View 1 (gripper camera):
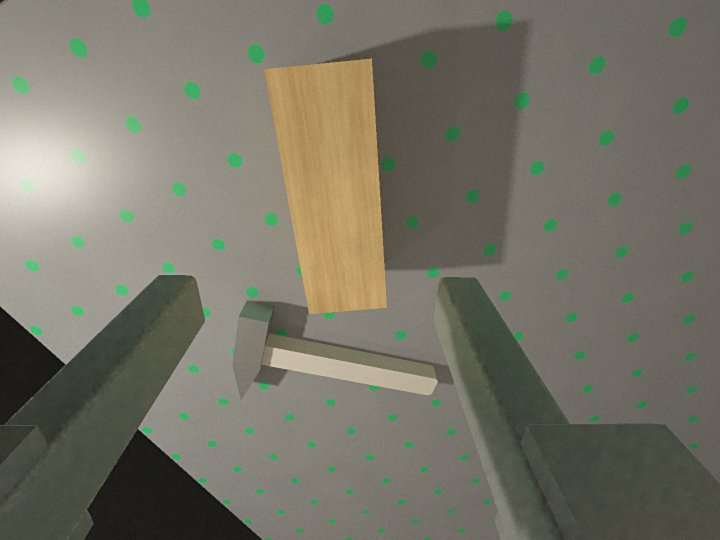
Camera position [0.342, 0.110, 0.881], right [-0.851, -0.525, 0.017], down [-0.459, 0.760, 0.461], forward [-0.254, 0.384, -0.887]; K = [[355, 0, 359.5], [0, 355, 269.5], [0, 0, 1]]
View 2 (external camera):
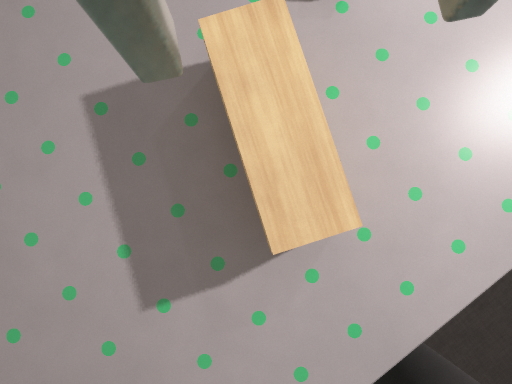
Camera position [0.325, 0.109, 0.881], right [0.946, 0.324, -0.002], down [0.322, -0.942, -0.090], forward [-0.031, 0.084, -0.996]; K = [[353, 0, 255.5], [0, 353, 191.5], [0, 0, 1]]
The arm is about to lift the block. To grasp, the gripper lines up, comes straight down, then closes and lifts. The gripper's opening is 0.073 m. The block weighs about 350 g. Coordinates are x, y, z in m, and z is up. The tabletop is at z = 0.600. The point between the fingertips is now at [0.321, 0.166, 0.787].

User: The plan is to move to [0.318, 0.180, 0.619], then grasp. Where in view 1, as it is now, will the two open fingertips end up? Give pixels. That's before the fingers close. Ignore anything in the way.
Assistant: [283, 194] and [381, 195]

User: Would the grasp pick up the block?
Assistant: Yes.

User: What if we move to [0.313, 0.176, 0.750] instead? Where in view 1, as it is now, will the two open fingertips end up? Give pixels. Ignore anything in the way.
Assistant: [244, 278] and [418, 279]

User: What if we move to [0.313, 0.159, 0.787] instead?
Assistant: [234, 292] and [469, 293]
